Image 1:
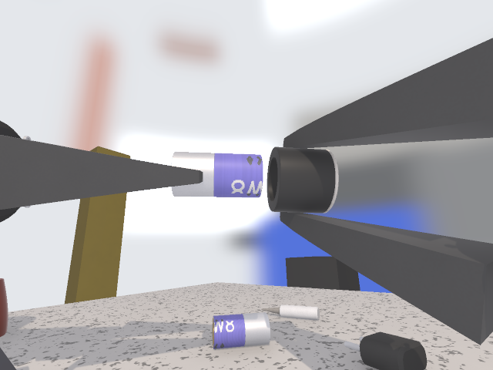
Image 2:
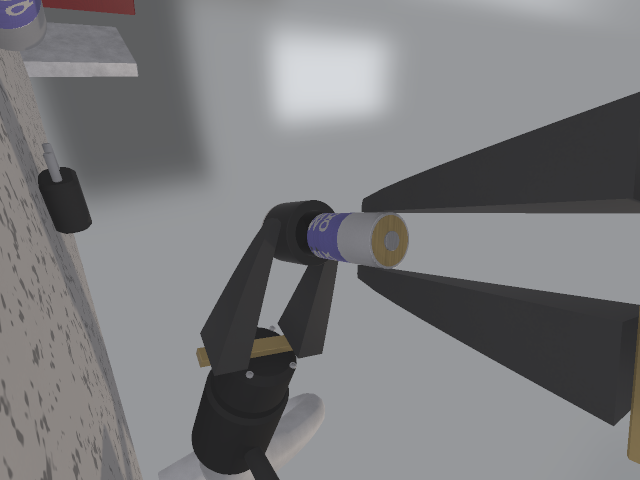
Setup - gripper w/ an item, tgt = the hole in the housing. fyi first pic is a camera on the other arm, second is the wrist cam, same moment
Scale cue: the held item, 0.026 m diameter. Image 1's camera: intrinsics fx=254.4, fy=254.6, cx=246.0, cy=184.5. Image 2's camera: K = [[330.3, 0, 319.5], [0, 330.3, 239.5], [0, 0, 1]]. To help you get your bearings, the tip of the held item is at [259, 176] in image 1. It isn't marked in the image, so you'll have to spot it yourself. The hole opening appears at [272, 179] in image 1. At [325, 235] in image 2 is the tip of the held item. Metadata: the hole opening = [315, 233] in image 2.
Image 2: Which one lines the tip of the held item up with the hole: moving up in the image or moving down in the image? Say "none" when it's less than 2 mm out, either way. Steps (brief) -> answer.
Tip at [325, 235], hole at [315, 233]
Gap along the axis ≈ 8.2 mm
Pushed straight in, it lands at [317, 235]
Its miss has a component of 2.0 px down in the image
Scale that way ≈ 1.68 px/mm
Offset = 2.0 / 1.68 = 1.2 mm
Answer: none

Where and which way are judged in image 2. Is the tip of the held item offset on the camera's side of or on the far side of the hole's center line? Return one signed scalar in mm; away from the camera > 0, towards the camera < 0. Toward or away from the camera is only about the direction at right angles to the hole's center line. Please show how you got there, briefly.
Image 2: tip at [325, 235], hole at [315, 233]
Image 1: tip at [259, 176], hole at [272, 179]
Let g be the gap along the axis, d the offset away from image 2's camera, and s the offset downward in image 2
s ≈ 1.2 mm
In image 2 it looks 6.0 mm out along the axis: 0.58 g + 0.82 d = 6.0
In image 1 it looks 7.8 mm out along the axis: 0.98 g - 0.2 s = 7.8
Solving: g = 8.2 mm, d = 1.5 mm
Answer: 1.5

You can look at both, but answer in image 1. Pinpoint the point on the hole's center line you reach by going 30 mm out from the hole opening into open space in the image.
[223, 177]

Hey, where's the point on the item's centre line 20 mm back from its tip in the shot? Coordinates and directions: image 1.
[226, 175]

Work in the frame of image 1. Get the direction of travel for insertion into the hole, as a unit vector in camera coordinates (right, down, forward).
[0.99, 0.04, 0.10]

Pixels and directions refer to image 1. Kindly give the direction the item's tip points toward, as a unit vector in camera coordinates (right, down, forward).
[0.99, 0.02, 0.11]

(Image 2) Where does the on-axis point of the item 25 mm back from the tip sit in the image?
[354, 237]

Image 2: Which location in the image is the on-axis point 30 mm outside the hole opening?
[348, 234]

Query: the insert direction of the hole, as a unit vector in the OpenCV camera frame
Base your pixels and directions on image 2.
[-0.59, -0.04, 0.81]

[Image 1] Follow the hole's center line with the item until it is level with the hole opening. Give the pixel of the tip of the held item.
[273, 176]

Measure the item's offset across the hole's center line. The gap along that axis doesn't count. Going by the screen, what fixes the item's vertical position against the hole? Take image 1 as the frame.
Bring it lower
